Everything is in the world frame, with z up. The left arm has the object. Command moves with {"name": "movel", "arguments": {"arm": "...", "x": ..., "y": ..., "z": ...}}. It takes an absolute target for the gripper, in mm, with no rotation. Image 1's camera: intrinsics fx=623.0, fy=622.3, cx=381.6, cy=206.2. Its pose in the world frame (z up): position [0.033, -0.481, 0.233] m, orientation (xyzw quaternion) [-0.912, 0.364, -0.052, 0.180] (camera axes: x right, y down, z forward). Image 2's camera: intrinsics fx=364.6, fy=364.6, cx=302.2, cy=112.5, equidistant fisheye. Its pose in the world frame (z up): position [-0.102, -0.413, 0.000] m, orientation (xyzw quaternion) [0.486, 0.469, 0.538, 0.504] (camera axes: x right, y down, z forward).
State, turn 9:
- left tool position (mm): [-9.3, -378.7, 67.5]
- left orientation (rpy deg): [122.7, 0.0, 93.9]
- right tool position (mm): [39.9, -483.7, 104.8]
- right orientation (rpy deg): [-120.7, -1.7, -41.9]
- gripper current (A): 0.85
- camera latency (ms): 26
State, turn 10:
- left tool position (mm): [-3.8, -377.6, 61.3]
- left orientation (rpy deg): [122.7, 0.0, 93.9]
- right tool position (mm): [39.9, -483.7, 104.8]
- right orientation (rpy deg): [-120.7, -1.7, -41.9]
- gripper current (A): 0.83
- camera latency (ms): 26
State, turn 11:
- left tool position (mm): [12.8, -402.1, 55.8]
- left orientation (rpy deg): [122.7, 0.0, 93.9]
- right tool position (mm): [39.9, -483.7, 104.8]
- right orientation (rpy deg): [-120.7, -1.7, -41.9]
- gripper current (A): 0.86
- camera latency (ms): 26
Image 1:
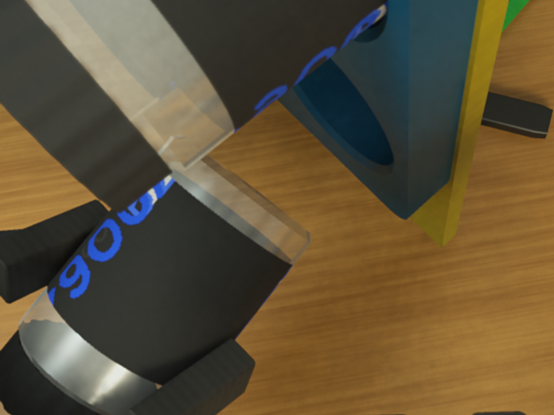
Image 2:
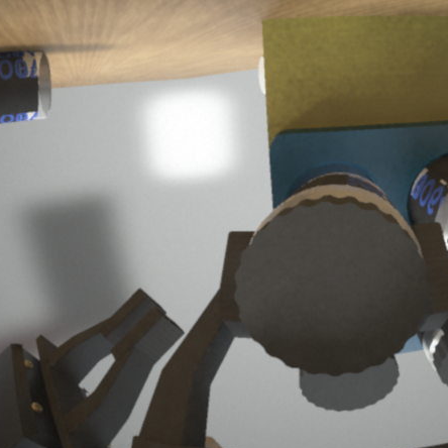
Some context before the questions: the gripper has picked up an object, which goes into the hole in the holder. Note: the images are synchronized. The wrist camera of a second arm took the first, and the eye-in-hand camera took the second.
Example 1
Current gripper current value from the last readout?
0.86 A
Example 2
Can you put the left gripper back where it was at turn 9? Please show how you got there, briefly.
Now at [12.8, -402.1, 55.8]
Move by [-22.1, 23.4, 11.7]
x: 12.8 - 22.1 = -9.3
y: -402.1 + 23.4 = -378.7
z: 55.8 + 11.7 = 67.5
Answer: {"name": "movel", "arguments": {"arm": "left", "x": -9.3, "y": -378.7, "z": 67.5}}
